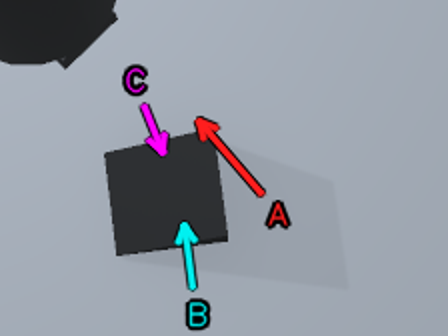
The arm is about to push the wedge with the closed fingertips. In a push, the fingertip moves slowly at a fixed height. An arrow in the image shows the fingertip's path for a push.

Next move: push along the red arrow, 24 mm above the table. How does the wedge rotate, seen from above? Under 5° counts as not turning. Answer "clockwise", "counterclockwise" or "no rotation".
counterclockwise
